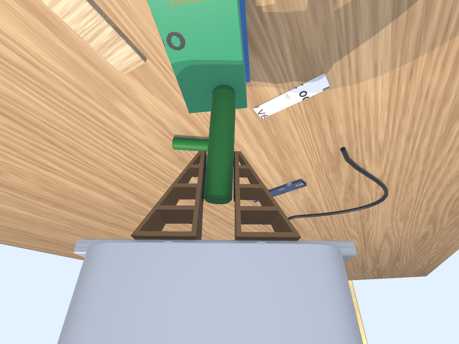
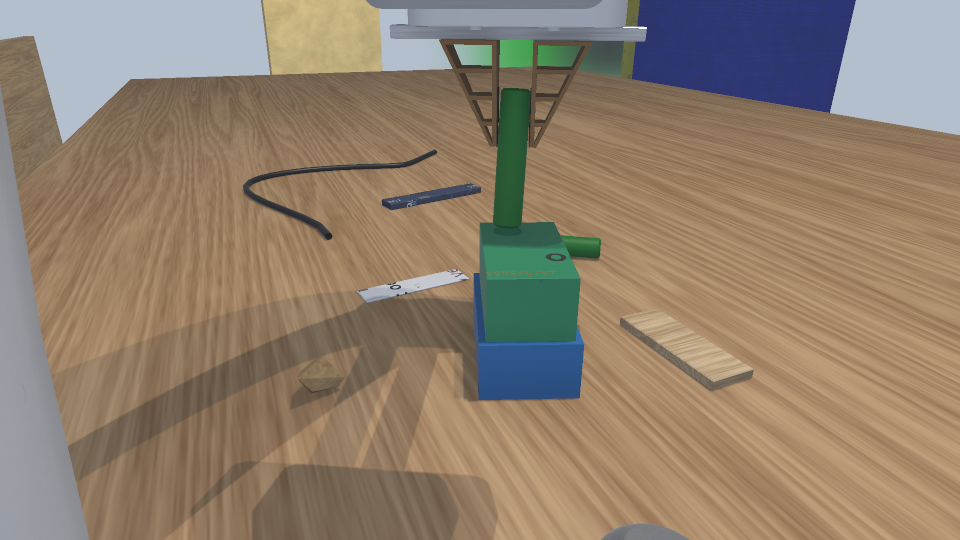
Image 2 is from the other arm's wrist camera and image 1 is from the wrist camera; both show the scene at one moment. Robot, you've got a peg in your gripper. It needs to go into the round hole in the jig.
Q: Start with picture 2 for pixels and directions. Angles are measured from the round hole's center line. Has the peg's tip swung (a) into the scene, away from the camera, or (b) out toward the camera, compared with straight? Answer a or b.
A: b
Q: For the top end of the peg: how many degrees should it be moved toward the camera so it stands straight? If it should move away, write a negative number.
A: +10°
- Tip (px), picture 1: (224, 95)
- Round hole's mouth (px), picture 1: (223, 94)
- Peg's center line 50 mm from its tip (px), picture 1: (219, 168)
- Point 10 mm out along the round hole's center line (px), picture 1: (223, 105)
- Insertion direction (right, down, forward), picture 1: [0.00, -0.85, 0.53]
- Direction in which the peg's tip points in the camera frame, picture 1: [0.04, -0.92, 0.38]
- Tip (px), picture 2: (506, 226)
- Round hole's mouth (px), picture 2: (507, 230)
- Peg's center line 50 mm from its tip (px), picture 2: (513, 126)
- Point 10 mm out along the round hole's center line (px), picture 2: (508, 212)
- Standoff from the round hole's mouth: 3.2 mm
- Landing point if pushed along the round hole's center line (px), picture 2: (506, 232)
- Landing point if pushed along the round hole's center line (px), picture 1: (224, 91)
